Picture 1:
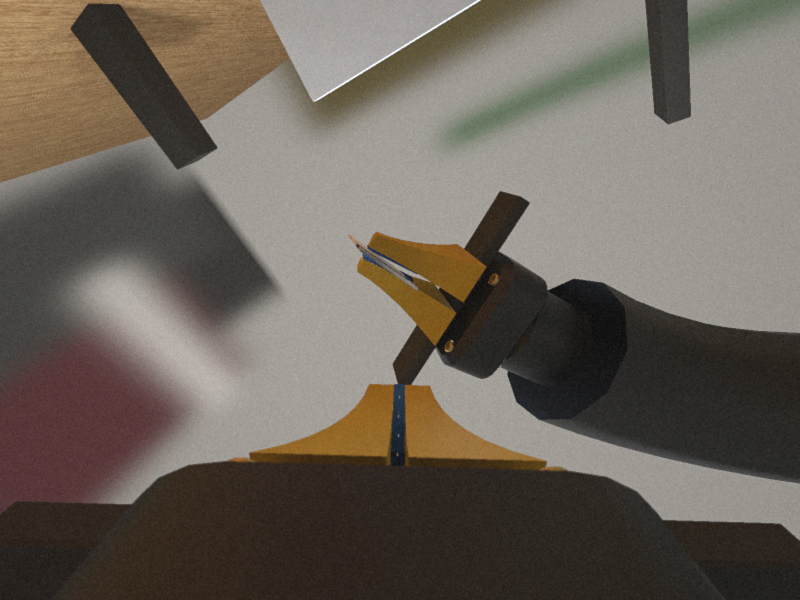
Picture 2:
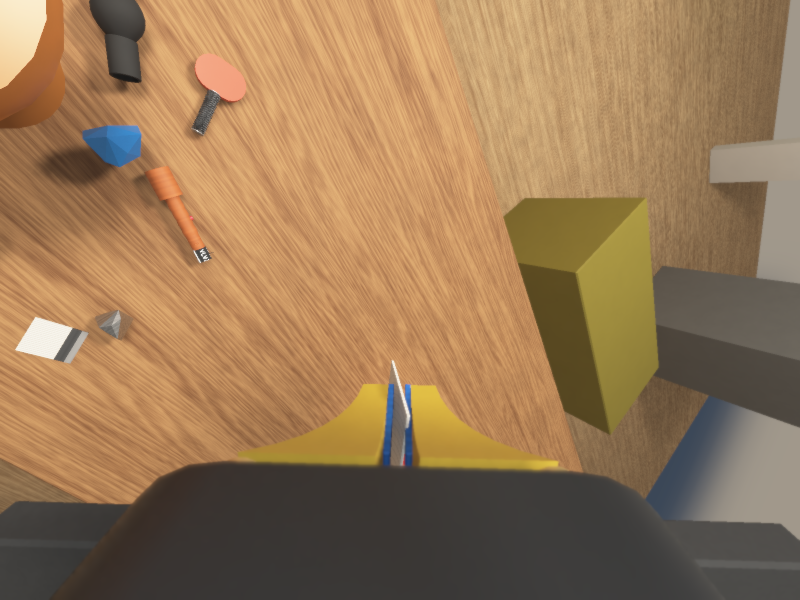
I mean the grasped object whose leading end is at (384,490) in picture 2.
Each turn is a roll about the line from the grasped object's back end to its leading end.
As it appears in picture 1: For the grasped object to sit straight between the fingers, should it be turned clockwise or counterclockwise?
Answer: Counterclockwise
